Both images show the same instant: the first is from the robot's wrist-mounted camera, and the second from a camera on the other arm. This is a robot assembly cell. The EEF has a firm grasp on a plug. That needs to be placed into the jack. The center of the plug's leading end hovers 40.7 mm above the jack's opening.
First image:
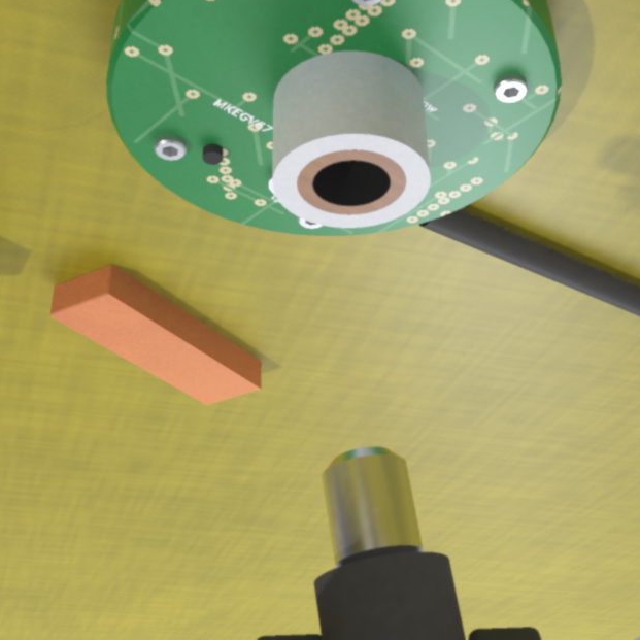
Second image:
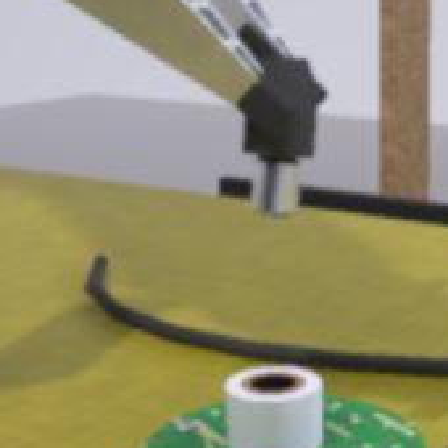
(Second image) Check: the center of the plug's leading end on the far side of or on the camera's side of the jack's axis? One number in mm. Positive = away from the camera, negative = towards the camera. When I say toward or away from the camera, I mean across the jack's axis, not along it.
-0.3

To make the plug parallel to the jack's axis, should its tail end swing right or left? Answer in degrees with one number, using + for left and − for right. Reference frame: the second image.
+5.4

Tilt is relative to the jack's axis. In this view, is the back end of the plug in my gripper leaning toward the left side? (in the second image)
No

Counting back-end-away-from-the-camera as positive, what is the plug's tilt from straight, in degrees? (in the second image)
6.2 degrees

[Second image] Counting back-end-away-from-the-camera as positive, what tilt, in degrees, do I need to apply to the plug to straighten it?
-6.2 degrees

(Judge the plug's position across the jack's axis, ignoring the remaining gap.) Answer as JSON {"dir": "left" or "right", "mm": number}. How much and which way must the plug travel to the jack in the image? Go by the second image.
{"dir": "left", "mm": 1.3}

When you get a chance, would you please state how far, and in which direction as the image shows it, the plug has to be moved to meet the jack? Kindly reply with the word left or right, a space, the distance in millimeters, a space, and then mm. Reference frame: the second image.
left 1.3 mm

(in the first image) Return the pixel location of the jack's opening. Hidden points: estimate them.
(351, 183)

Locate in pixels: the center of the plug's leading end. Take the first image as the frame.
(361, 457)

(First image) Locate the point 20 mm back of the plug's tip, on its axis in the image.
(391, 625)

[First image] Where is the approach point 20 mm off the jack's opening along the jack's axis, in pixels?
(356, 305)

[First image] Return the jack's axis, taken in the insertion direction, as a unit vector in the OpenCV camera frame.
[-0.04, -0.84, 0.55]

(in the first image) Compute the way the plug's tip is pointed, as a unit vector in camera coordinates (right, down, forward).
[-0.17, -0.86, 0.49]

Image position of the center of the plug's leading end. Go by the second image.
(274, 216)

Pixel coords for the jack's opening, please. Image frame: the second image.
(273, 383)

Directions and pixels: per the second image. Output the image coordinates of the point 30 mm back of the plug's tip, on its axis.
(282, 83)

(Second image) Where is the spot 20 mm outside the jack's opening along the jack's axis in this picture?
(271, 303)

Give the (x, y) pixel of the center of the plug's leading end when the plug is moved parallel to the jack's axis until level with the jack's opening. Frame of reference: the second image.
(279, 383)

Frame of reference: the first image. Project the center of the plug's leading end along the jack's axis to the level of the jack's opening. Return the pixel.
(352, 189)

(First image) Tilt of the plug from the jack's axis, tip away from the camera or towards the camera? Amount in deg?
Towards, 3.4°

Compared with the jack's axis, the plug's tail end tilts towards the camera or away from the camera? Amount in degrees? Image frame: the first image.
Away, 3.4°
